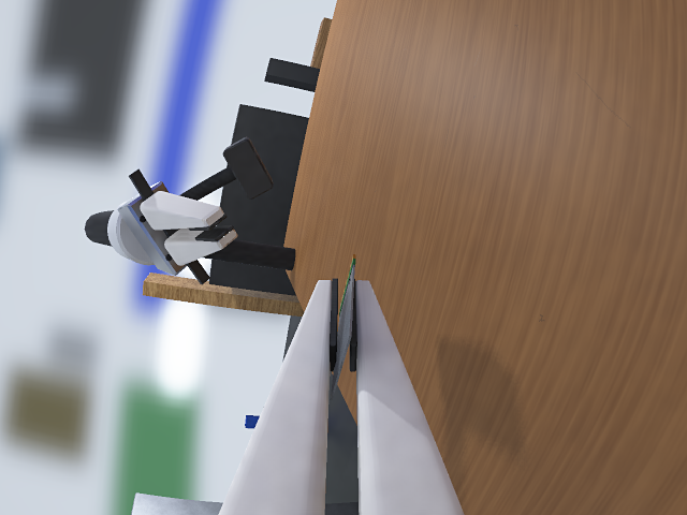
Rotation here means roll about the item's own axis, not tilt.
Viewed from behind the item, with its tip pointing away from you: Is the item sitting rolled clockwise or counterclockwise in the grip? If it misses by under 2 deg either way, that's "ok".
clockwise
